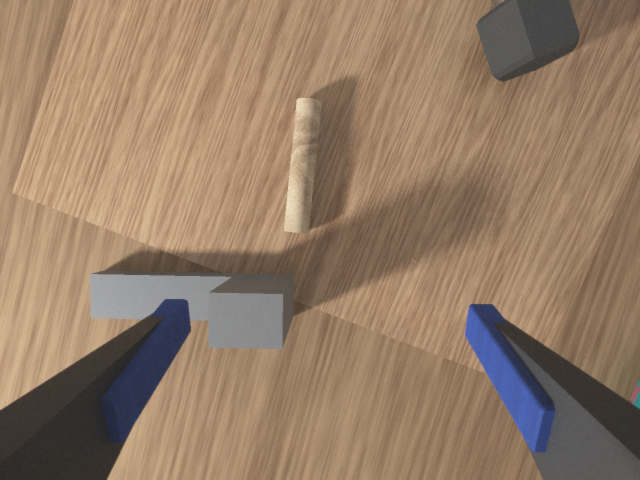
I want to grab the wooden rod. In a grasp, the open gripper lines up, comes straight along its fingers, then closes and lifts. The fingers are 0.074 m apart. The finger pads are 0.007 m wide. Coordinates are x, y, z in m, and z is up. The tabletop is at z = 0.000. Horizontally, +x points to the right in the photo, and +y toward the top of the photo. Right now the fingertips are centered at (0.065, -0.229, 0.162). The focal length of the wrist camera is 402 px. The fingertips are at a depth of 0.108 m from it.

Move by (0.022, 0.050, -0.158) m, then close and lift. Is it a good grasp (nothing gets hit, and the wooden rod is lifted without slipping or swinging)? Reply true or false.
false
